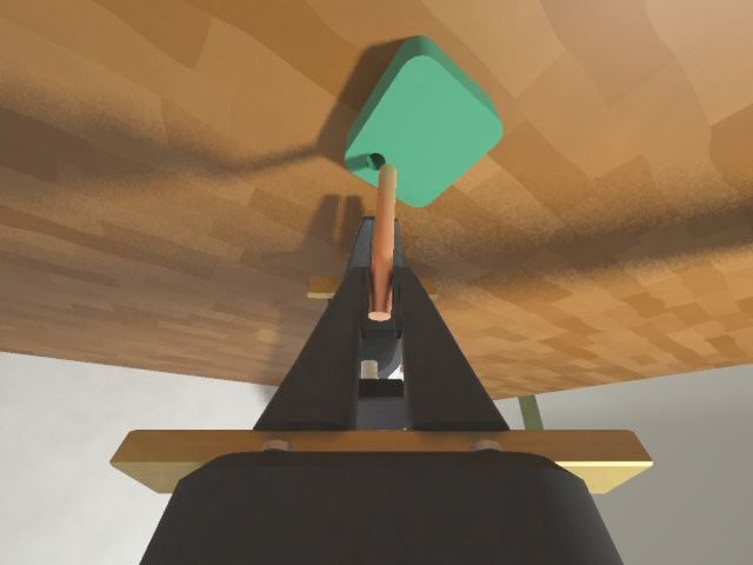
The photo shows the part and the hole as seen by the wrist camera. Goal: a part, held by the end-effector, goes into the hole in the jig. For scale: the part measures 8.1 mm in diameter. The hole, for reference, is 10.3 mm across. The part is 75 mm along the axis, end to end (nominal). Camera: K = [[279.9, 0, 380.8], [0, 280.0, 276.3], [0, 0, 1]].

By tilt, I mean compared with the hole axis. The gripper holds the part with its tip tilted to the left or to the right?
The tip is tilted to the right.
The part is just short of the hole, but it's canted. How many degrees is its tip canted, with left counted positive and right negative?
-2°
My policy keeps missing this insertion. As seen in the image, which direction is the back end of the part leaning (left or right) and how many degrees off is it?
Left, 2 degrees
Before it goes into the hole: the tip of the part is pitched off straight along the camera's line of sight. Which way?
Toward the lens
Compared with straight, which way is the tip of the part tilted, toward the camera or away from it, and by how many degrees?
Toward the camera, 2°
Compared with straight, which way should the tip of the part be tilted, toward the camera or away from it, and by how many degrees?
Away from the camera, 2°
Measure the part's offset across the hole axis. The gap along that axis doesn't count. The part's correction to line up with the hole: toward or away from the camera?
Away
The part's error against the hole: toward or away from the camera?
Toward
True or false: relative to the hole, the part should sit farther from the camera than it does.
True
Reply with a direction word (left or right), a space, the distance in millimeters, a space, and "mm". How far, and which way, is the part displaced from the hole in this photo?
right 6.1 mm
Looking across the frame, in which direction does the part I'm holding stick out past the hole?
To the right.
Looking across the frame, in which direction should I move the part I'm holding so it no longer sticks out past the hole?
To the left.
